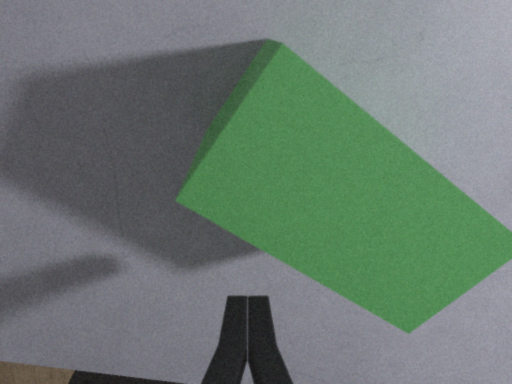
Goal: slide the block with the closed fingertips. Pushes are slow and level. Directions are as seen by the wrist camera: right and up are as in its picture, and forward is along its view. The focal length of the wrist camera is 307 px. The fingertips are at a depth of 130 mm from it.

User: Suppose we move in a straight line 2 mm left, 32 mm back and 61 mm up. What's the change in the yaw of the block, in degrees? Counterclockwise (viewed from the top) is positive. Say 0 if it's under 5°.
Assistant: -25

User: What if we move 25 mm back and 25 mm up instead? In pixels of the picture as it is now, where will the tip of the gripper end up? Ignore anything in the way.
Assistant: [246, 260]

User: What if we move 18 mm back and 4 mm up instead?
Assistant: [246, 312]

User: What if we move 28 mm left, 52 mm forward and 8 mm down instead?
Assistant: [202, 286]

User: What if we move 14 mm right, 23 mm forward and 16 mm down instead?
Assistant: [276, 320]

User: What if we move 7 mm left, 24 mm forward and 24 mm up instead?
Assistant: [235, 239]

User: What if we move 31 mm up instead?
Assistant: [247, 232]

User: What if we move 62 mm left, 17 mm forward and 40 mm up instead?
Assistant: [119, 208]

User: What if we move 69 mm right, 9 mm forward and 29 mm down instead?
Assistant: [401, 361]
